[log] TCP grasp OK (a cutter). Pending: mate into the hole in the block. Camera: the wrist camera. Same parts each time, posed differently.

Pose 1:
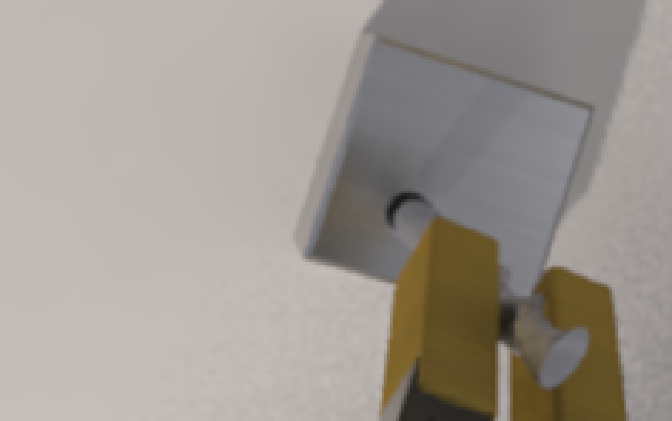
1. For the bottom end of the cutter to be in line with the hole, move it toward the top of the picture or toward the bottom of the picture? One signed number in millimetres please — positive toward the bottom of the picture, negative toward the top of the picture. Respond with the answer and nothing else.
0
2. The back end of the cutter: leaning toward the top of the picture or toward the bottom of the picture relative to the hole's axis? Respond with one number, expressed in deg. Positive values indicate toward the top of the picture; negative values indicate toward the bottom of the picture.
0

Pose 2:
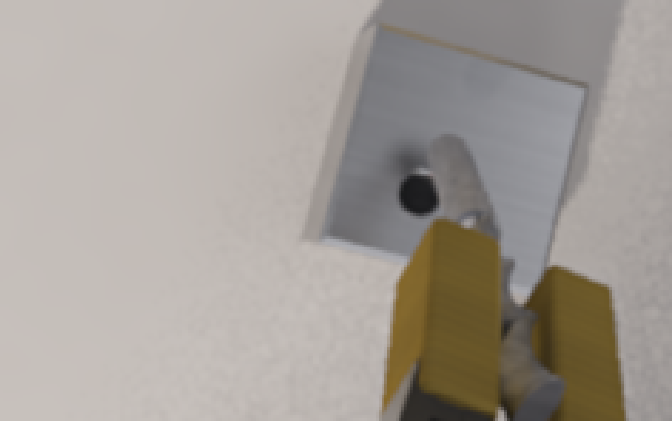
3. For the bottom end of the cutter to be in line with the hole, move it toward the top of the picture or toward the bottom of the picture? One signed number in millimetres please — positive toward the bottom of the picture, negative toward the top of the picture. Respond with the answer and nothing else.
6
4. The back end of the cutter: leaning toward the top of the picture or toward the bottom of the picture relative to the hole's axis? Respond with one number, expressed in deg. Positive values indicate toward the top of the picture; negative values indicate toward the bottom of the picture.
-18

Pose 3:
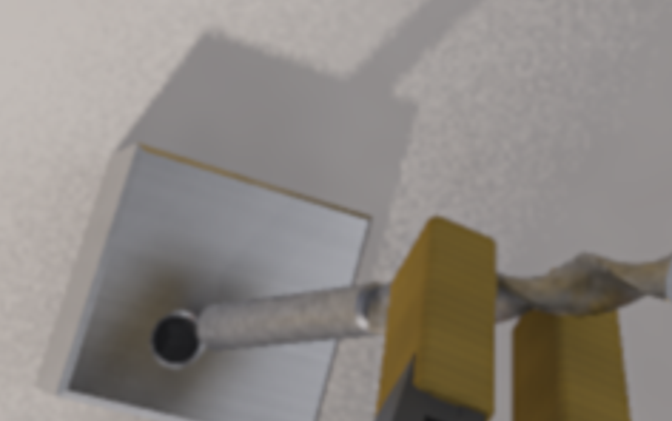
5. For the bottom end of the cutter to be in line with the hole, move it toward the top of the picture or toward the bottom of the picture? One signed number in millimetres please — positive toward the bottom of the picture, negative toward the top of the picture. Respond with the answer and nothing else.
2
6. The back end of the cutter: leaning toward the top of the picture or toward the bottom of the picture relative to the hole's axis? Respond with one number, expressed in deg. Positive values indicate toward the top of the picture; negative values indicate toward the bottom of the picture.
5

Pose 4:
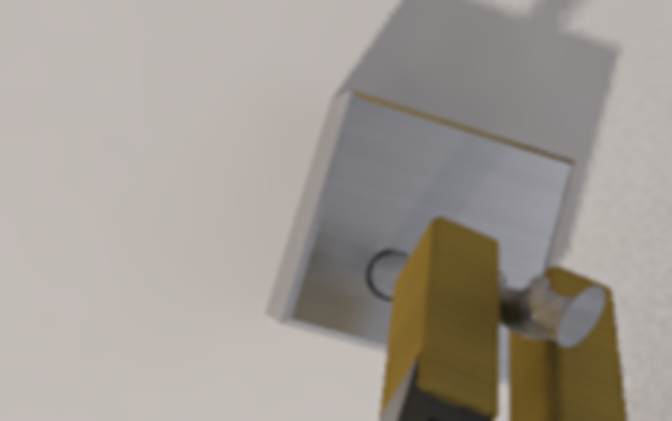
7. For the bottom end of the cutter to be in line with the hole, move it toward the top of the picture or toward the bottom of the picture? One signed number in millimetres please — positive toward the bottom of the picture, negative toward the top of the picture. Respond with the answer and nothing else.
0
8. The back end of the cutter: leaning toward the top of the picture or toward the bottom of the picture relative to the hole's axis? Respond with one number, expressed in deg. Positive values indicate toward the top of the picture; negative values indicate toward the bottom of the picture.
0

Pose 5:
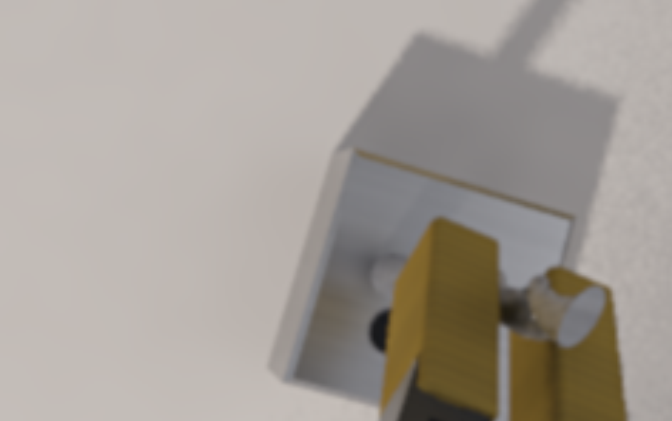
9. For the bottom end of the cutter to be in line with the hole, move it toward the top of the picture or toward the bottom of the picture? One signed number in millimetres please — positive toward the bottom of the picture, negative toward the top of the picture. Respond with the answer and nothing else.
8
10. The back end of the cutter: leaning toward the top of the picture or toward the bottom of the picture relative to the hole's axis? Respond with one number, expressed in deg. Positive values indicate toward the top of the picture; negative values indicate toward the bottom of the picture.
0

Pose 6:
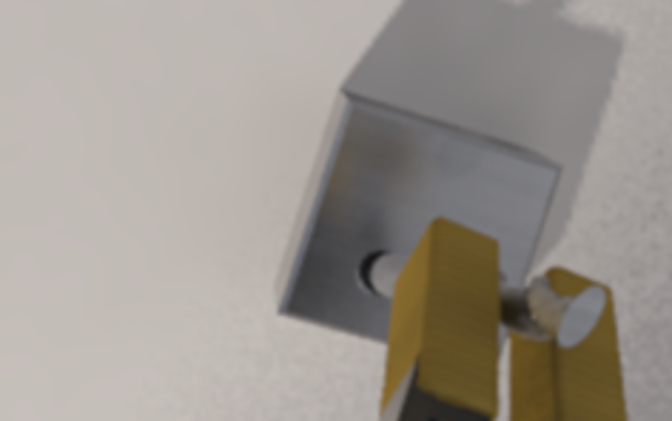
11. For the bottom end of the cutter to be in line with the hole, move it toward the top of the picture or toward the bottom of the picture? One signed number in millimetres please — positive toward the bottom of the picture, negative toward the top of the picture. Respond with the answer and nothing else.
3
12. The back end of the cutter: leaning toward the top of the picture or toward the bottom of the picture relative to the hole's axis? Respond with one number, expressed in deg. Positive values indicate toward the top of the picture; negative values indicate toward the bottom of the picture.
9

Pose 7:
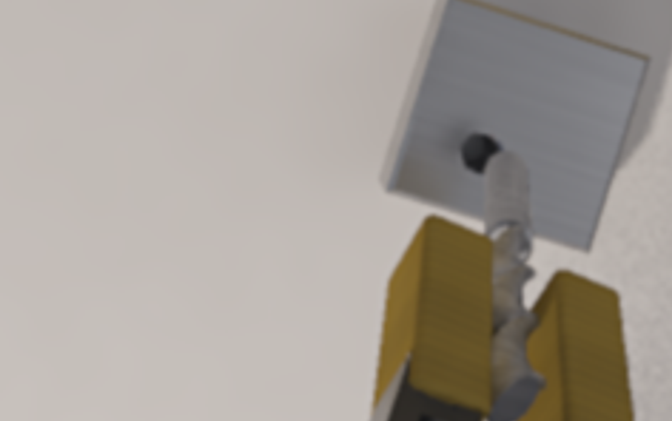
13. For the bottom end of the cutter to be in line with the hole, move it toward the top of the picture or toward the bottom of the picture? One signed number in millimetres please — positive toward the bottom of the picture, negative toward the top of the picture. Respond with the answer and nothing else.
0
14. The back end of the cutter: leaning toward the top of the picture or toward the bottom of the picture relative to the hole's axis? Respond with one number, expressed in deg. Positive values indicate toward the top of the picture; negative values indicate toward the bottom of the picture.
-8

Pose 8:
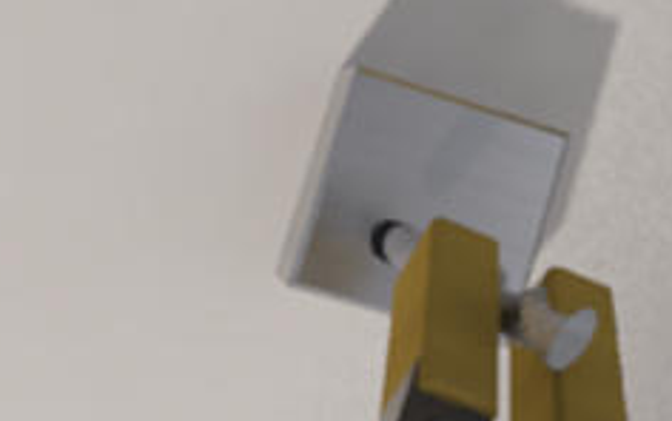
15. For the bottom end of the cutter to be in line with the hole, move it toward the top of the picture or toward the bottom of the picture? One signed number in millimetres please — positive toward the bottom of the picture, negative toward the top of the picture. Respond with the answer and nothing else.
0
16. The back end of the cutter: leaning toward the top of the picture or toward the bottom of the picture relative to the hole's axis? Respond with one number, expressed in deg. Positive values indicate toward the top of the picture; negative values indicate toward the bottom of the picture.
-1
